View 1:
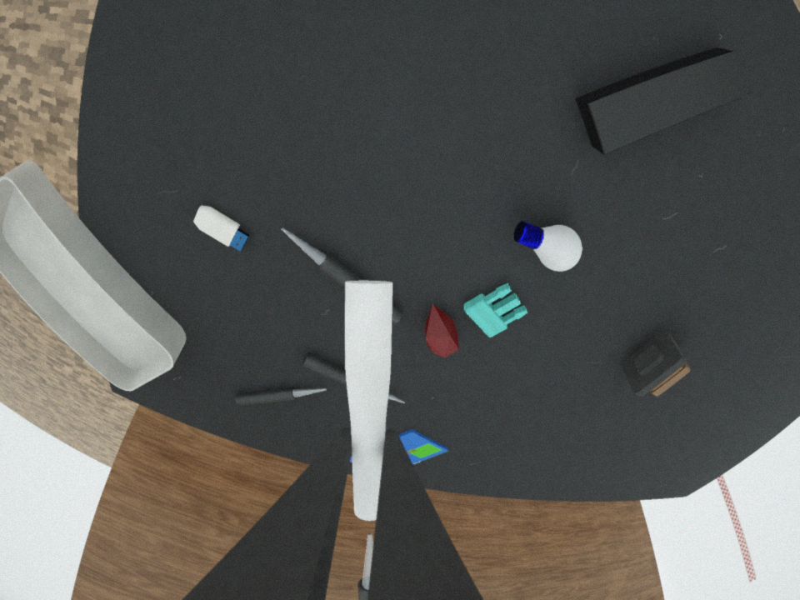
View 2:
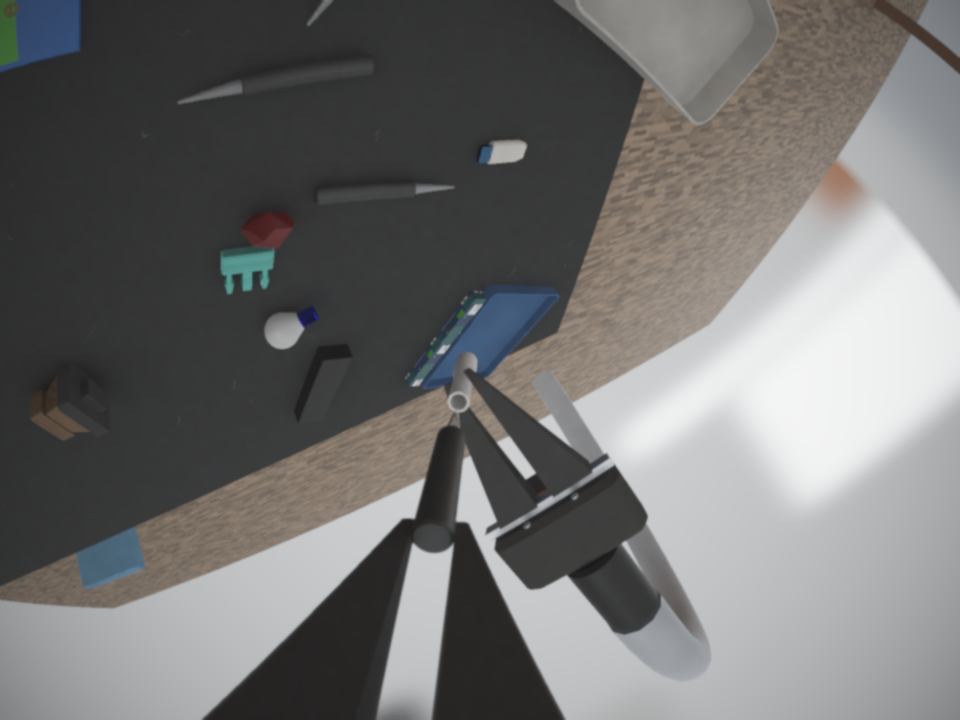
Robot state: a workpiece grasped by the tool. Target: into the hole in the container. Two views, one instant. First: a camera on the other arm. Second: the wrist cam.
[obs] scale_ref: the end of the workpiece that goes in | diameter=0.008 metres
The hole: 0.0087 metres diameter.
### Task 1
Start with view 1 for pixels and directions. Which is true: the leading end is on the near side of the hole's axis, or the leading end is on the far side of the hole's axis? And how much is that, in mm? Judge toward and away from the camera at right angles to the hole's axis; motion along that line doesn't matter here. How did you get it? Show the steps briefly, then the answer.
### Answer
View 1: leading end at (369, 533), hole at (369, 511)
View 2: leading end at (456, 409), hole at (458, 402)
Let g be the gap along the axis, d the offset away from view 1's camera, and s the offset to the right in view 1
s ≈ -0.1 mm
In view 1 it looks 9.3 mm out along the axis: 0.77 g - 0.64 d = 9.3
In view 2 it looks 0.0 mm across the axis (right is positive): -0.68 d - 0.73 s = 0.0
Solving: g = 12.2 mm, d = 0.1 mm
Final answer: 0.1 mm to the far side
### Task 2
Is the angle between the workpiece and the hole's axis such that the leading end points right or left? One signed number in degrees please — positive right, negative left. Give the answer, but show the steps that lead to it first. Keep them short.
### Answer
Leading end at (369, 533)
20 mm back along its center line: (370, 565)
If it were straight, that would be at (370, 565)
The difference has a component of 0.2 px left
At about 2.36 px/mm, that's 0.2 / 2.36 = 0.1 mm
Its tail end leans asin(0.1 / 20) = 0° that way
Final answer: 0
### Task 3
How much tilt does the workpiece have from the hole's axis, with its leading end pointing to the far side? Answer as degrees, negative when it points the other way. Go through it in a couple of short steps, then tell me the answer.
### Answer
Leading end at (369, 533)
20 mm back along its center line: (370, 565)
If it were straight, that would be at (370, 565)
The difference has a component of 0.1 px to the near side
At about 1.62 px/mm, that's 0.1 / 1.62 = 0.1 mm
Its tail end leans asin(0.1 / 20) = 0° that way
Final answer: 0
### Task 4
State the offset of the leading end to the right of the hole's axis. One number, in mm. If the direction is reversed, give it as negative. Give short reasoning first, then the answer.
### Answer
Leading end at (369, 533), hole at (369, 511)
Gap along the axis ≈ 12.3 mm
Pushed straight in, it lands at (369, 511)
Its miss has a component of 0.3 px left
Scale that way ≈ 2.64 px/mm
Offset = 0.3 / 2.64 = 0.1 mm
Final answer: -0.1
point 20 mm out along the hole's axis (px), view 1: (370, 546)
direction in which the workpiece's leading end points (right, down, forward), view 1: [0.03, -0.99, -0.11]
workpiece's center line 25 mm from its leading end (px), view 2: (452, 429)
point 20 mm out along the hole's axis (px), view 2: (455, 415)
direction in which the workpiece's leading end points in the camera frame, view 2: [0.01, -0.23, 0.97]
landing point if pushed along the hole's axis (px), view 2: (458, 401)
